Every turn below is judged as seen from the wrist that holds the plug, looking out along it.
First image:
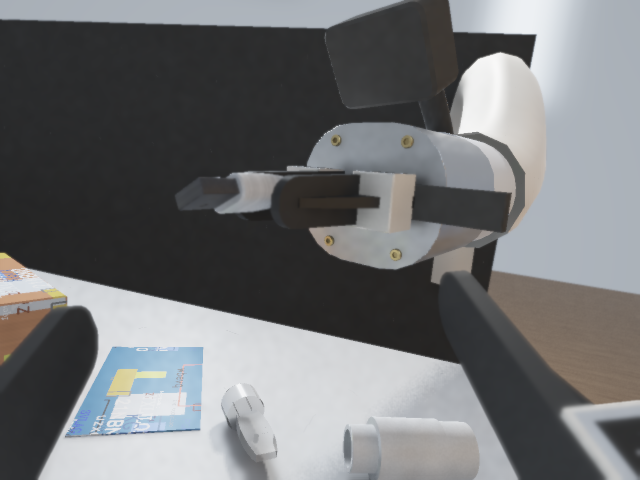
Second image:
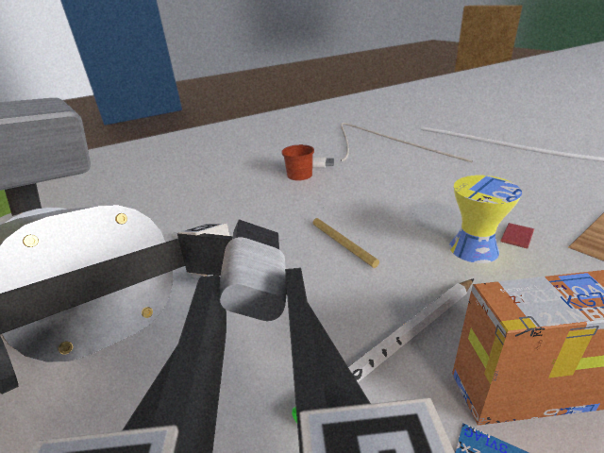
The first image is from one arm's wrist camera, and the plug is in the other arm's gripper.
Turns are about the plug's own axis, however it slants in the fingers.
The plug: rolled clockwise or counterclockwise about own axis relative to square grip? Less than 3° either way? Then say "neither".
Clockwise
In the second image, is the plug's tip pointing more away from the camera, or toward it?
Away
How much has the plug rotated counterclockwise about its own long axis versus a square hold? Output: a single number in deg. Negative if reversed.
-27
